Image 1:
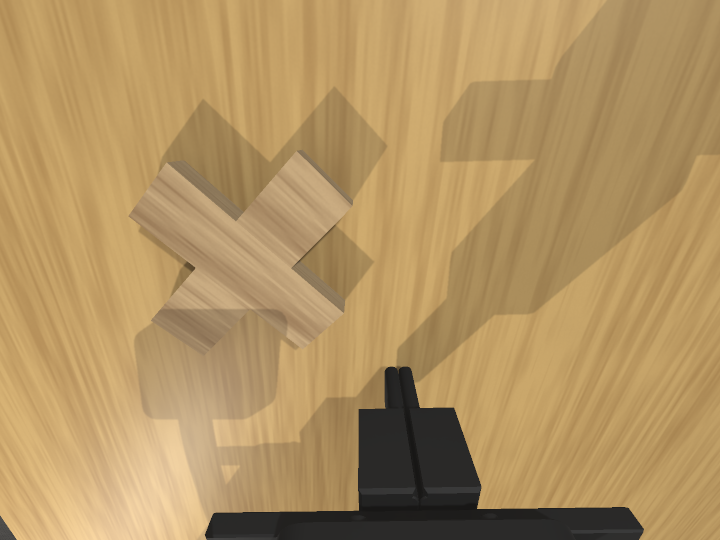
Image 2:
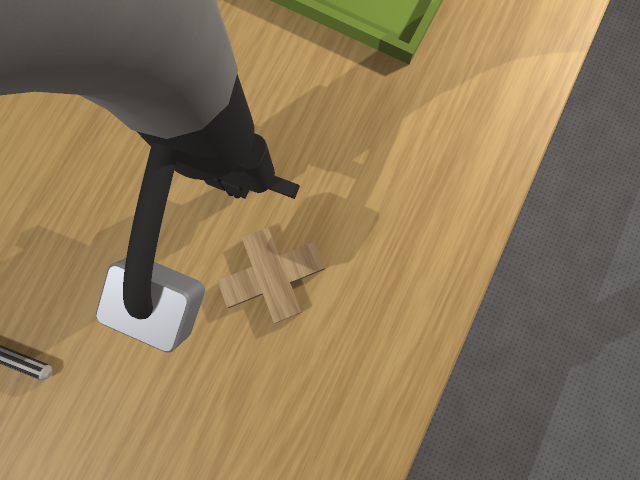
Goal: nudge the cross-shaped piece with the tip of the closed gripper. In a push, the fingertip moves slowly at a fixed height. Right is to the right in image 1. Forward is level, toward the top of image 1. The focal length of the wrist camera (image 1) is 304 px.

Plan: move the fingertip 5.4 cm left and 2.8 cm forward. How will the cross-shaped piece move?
It slides, and turns clockwise by about 20° (seen from above).

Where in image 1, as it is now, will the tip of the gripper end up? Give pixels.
[268, 331]

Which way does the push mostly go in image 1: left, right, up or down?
left

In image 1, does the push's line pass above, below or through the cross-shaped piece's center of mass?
Below it

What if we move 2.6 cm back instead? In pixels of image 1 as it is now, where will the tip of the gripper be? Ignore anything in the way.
[394, 426]

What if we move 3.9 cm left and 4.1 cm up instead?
[289, 478]
